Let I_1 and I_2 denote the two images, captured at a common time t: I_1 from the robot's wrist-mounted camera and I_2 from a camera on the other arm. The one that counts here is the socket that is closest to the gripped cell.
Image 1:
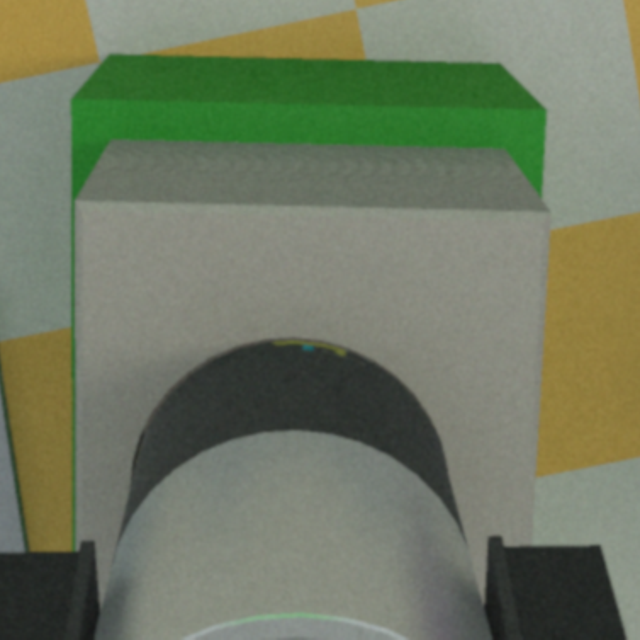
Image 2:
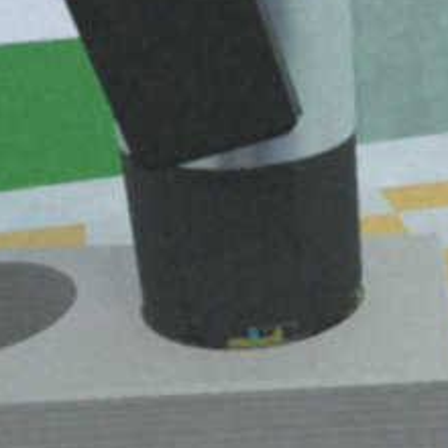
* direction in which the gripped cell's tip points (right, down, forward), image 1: [0.00, -0.20, 0.98]
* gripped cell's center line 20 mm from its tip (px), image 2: (243, 172)
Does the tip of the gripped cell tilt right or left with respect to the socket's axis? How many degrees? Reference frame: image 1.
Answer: 0 degrees
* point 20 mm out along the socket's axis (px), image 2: (242, 173)
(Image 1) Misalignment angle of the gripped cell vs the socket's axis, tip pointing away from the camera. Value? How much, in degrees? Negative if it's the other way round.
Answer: 0
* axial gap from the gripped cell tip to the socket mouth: 0.2 mm
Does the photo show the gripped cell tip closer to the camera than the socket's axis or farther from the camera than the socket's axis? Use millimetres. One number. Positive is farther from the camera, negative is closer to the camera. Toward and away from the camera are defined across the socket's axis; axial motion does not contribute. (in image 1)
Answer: -0.2
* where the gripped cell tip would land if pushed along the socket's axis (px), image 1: (290, 489)
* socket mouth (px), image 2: (254, 295)
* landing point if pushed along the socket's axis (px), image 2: (255, 296)
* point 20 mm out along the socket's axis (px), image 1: (290, 574)
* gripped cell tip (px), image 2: (255, 295)
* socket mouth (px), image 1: (289, 490)
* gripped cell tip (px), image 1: (290, 489)
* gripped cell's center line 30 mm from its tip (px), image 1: (292, 624)
